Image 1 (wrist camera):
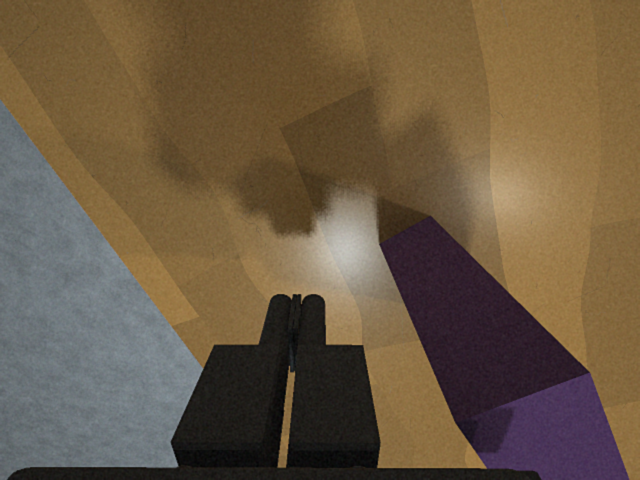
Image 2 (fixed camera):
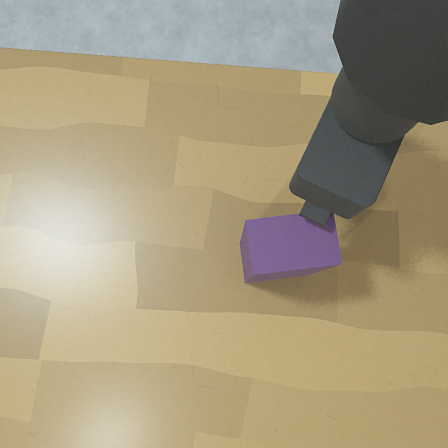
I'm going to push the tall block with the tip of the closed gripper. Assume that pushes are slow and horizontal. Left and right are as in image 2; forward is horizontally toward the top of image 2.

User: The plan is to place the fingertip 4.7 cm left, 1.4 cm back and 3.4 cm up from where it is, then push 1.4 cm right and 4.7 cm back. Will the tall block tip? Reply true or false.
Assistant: true
